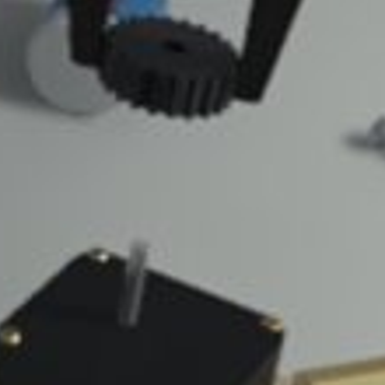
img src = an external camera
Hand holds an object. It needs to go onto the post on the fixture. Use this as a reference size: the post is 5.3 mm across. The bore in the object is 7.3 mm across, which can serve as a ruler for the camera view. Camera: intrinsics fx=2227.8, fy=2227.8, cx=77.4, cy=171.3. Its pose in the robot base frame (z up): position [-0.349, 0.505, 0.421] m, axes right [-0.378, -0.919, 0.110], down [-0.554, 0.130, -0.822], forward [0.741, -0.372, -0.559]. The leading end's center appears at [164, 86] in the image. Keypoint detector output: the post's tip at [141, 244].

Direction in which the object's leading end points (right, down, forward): [-0.19, 0.86, 0.48]
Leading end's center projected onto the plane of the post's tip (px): [137, 222]
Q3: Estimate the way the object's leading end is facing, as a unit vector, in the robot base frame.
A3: [-0.05, 0.10, -0.99]
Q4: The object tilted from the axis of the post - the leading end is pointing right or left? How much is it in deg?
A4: Left, 2 deg
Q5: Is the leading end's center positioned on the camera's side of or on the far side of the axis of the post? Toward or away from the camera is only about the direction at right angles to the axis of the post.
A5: Far side
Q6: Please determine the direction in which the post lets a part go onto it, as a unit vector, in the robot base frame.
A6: [-0.06, 0.08, -0.99]
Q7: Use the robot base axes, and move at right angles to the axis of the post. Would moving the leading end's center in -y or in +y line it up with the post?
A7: +y
